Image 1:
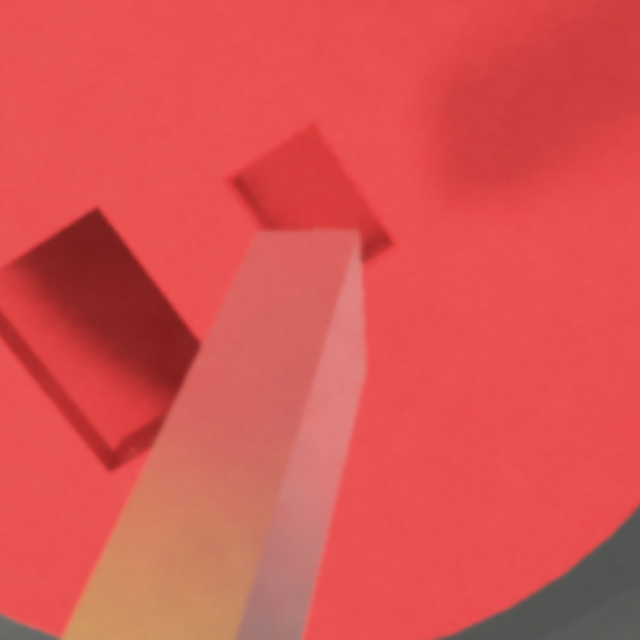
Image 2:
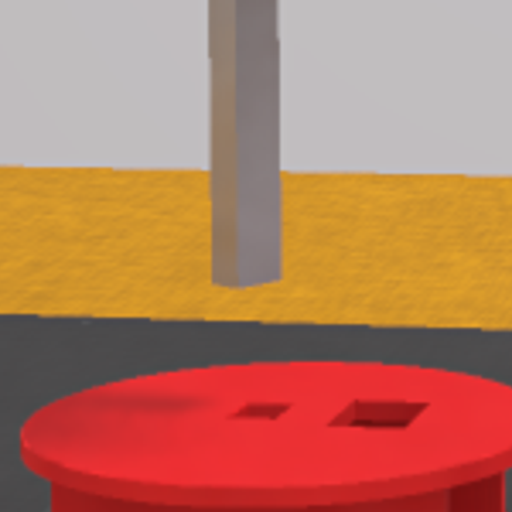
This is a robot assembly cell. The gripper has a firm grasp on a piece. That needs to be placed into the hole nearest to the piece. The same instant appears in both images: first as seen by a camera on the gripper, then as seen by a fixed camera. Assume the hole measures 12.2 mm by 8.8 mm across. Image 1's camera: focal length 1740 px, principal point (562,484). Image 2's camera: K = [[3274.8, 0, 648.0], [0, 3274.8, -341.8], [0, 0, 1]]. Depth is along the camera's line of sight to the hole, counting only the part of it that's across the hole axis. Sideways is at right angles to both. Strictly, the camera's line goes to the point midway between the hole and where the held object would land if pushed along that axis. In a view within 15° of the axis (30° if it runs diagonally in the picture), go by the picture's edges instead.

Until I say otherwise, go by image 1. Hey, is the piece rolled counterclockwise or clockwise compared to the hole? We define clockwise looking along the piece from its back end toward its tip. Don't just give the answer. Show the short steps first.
Across its tip, its midline runs from (262,301) to (363,300)
Matched to the hole, that would run from (271,325) to (354,275)
So it's rolled about 32° clockwise
=> Clockwise
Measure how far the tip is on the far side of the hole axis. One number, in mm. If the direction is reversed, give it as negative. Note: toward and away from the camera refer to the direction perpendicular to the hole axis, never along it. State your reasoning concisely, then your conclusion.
Image 1: tip at (312,300), hole at (312,214)
Image 2: tip at (246,282), hole at (260,410)
Let g be the gap along the axis, d the offset away from image 1's camera, and s the offset to the right in image 1
s ≈ 2.5 mm
In image 1 it looks 5.8 mm out along the axis: 0.32 g + 0.95 d - 0.02 s = 5.8
In image 2 it looks 23.2 mm out along the axis: 0.97 g + 0.07 d + 0.22 s = 23.2
Solving: g = 23.5 mm, d = -1.8 mm
=> -1.8
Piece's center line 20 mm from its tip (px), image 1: (276,408)
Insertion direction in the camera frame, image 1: [0.00, -0.43, 0.90]
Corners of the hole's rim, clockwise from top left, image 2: (228,416), (247,401), (292,403), (274,418)
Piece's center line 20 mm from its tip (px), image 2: (245,174)
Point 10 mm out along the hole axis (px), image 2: (260,356)
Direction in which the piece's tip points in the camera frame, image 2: [0.01, 1.00, 0.00]
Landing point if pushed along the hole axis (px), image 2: (247,408)
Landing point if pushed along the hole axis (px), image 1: (347,208)
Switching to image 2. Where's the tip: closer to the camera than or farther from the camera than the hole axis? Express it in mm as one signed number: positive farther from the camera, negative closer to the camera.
1.9
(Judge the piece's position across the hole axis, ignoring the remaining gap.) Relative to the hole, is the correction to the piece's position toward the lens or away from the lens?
Toward the lens
